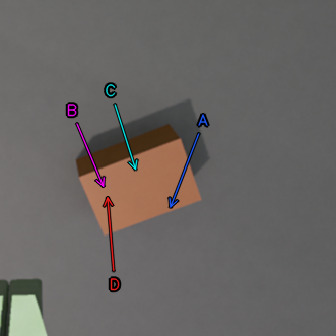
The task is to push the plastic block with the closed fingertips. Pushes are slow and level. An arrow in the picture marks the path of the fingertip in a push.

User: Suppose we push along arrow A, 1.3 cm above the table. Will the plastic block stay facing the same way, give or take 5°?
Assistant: No
